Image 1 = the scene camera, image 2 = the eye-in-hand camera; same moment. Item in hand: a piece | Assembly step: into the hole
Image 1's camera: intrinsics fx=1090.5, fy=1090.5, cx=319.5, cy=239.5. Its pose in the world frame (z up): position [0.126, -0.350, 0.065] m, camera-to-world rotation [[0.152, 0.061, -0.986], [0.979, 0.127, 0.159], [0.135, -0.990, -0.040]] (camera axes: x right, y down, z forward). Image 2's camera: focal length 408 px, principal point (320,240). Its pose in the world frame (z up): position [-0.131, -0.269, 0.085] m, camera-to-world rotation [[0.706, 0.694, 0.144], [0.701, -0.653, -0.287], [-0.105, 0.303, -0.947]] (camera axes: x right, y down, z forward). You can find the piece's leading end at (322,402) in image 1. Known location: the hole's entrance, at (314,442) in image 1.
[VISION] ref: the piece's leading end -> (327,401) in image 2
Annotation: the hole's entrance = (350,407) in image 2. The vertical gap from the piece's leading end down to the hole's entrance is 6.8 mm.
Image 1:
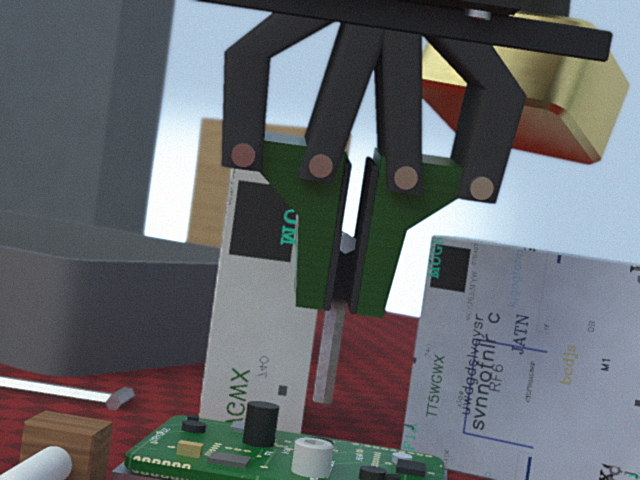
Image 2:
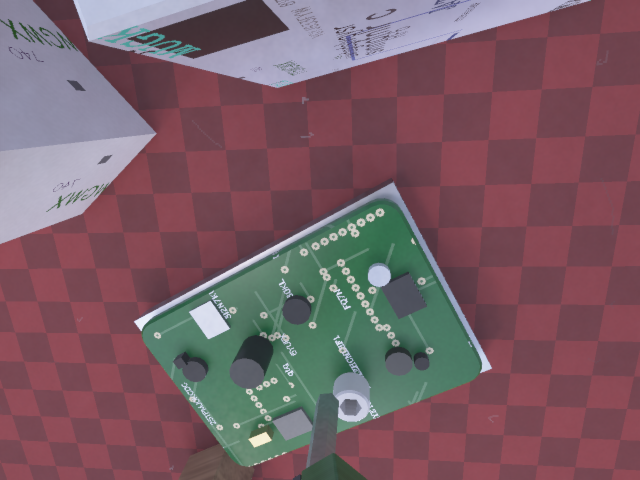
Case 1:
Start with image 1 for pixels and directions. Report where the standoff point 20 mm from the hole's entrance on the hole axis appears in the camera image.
(328,344)

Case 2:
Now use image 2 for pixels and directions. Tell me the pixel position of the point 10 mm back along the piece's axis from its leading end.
(322,442)

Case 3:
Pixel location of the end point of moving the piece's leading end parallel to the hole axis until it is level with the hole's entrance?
(330,378)

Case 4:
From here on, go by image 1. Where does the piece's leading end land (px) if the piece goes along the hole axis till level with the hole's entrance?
(317,434)

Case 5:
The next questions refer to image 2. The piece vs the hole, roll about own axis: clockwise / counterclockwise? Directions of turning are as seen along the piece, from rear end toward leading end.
Counterclockwise

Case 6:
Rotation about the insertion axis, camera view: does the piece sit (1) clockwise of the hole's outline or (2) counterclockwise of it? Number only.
2

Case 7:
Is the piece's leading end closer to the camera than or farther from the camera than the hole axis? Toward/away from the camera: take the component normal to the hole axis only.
Closer
